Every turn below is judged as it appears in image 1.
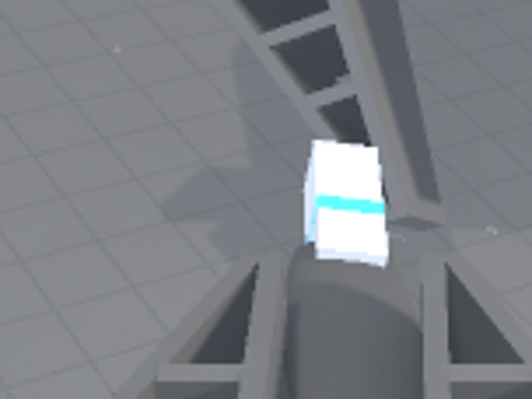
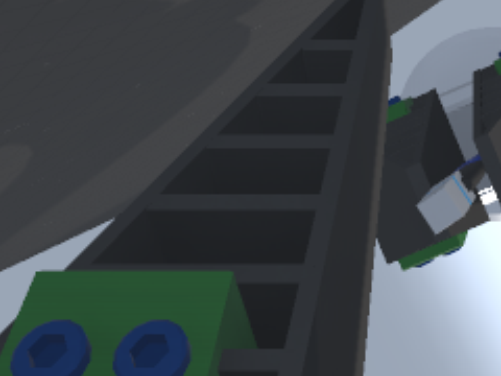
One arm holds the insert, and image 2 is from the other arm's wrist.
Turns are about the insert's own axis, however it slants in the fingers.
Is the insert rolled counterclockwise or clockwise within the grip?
Clockwise
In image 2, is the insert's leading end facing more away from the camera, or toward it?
Toward
